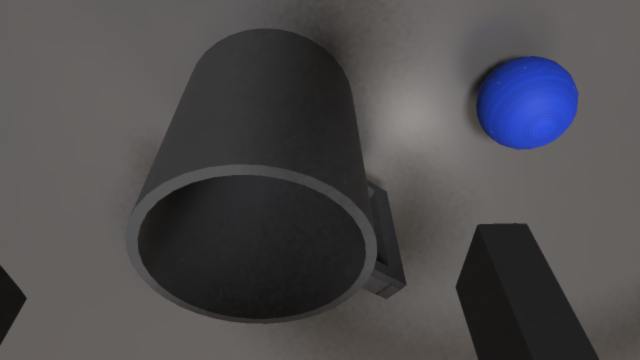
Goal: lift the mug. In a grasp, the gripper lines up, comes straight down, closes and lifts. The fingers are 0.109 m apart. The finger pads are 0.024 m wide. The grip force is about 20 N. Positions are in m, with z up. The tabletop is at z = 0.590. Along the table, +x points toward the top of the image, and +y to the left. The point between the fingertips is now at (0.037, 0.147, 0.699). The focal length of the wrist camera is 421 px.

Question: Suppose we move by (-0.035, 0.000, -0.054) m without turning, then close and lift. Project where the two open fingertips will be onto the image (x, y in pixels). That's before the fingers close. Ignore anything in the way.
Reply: (126, 206) and (405, 199)

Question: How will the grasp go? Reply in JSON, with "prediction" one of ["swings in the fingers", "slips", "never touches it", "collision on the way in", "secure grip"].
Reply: {"prediction": "secure grip"}
